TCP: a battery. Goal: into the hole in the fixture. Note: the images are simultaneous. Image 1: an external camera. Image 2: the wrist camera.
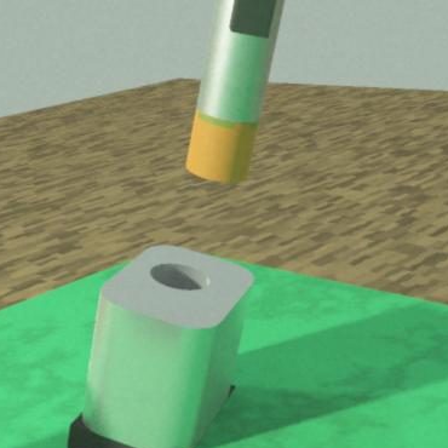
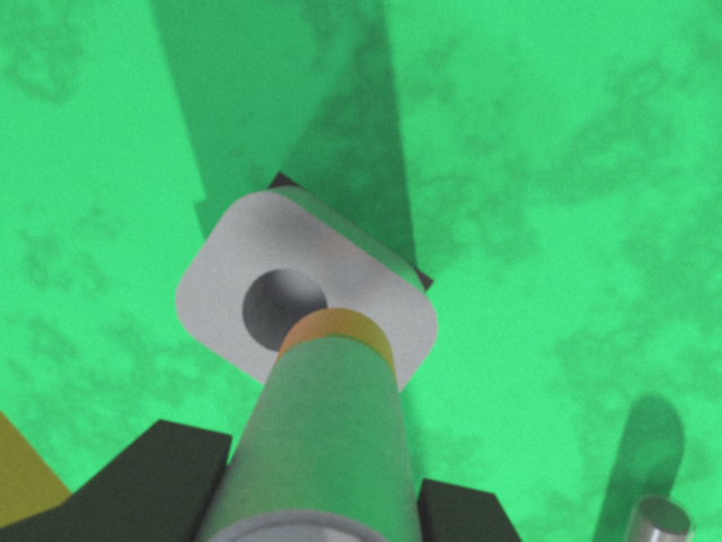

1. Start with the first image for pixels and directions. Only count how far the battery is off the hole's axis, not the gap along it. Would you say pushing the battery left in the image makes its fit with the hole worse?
No
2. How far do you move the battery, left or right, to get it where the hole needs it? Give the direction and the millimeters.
5.9 mm left
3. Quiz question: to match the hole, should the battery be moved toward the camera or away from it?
Away from it
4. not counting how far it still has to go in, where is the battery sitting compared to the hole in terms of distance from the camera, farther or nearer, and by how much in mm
nearer, 14.0 mm
